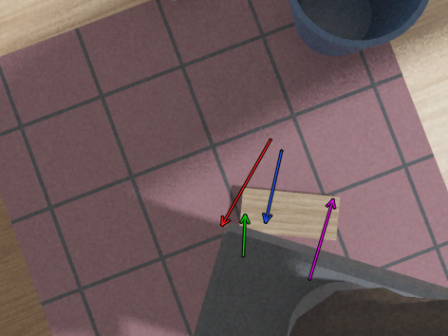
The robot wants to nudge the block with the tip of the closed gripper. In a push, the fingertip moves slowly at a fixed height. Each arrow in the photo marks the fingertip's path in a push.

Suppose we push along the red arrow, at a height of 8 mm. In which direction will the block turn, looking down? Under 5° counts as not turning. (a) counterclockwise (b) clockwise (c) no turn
a
